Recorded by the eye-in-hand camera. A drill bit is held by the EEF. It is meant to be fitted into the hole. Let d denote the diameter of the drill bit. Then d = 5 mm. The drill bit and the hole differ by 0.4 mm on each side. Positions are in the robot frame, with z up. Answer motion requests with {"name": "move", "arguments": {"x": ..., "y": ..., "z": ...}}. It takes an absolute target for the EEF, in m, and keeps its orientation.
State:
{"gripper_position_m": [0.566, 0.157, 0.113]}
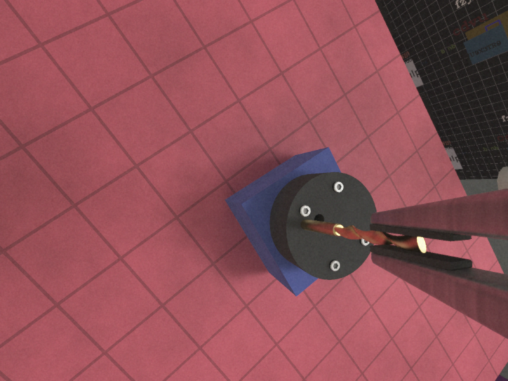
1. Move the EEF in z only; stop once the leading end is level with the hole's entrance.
{"name": "move", "arguments": {"x": 0.566, "y": 0.157, "z": 0.113}}
